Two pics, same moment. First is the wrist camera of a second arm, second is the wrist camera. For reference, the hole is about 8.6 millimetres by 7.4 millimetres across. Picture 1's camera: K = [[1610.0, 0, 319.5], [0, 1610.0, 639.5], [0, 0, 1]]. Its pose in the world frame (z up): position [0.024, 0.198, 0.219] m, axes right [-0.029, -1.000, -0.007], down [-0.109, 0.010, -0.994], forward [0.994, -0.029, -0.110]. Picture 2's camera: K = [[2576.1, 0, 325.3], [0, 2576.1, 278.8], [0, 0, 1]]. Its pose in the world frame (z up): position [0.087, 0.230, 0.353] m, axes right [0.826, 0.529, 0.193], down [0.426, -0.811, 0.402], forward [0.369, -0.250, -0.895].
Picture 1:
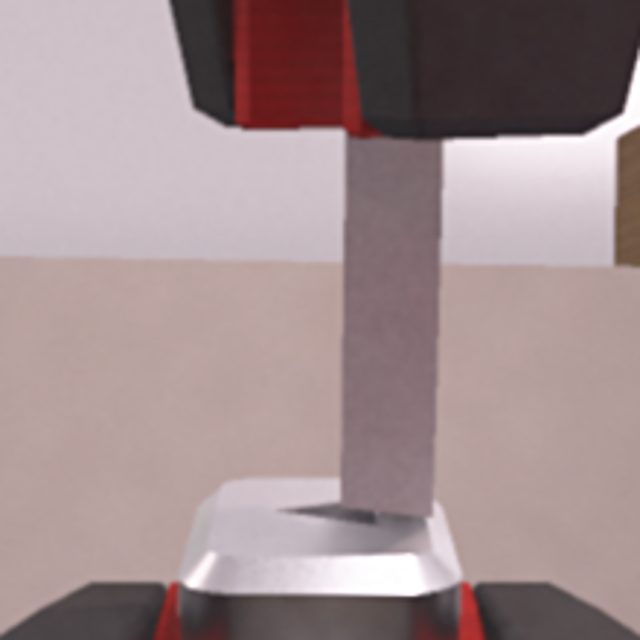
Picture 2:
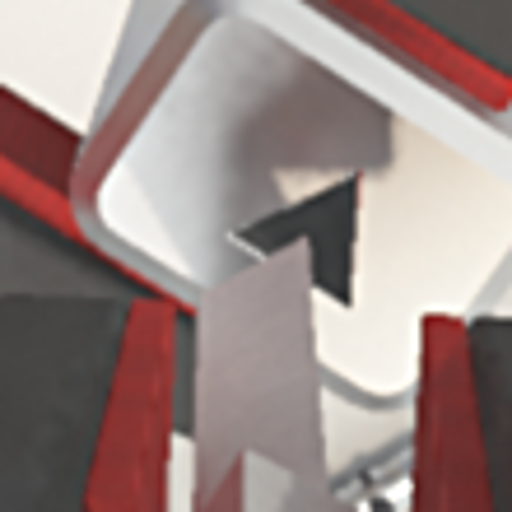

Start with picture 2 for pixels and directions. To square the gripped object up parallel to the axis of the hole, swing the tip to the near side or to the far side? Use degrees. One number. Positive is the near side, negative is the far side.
-2

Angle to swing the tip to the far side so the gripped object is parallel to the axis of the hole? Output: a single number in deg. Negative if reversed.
2

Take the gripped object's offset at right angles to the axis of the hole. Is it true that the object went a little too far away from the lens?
Yes

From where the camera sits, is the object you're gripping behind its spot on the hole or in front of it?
Behind

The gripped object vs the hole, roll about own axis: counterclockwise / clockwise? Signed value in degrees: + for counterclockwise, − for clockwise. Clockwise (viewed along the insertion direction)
3

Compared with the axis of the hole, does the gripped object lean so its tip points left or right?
left

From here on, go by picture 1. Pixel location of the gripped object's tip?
[398, 507]

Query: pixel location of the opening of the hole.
[341, 510]

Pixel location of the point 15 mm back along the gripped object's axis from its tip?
[403, 297]

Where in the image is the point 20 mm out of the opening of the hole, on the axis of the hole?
[343, 228]

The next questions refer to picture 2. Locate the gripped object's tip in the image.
[270, 294]

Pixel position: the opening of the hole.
[313, 240]

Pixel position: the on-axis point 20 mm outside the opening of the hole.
[313, 349]

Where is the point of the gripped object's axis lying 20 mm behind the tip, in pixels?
[275, 421]

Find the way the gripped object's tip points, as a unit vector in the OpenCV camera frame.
[-0.03, -0.32, 0.95]

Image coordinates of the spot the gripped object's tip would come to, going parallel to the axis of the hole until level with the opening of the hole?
[270, 293]

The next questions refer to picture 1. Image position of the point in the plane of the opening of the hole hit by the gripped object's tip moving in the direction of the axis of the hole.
[398, 511]
